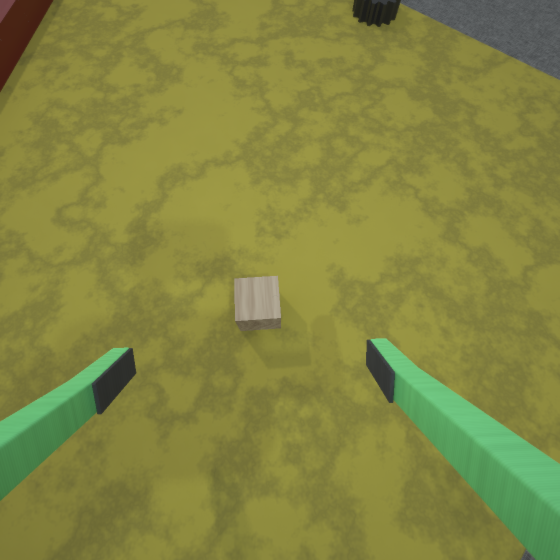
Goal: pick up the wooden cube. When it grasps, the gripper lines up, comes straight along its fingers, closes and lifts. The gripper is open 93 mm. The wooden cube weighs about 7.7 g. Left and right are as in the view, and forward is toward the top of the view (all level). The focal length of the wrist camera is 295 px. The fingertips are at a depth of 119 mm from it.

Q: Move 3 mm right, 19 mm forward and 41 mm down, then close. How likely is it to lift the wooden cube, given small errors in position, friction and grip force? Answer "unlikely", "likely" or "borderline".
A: borderline

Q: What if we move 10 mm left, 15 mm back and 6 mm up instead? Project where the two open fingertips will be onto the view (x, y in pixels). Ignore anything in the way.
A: (91, 399) and (346, 389)

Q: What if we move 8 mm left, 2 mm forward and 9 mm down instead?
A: (126, 357) and (340, 350)

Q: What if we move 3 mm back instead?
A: (133, 367) and (366, 359)

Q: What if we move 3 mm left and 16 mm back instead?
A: (120, 402) and (363, 393)

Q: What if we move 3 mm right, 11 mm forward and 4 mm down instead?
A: (150, 334) and (367, 327)

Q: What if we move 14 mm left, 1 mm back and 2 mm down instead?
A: (103, 362) and (331, 354)

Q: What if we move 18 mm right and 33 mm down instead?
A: (200, 368) and (383, 361)
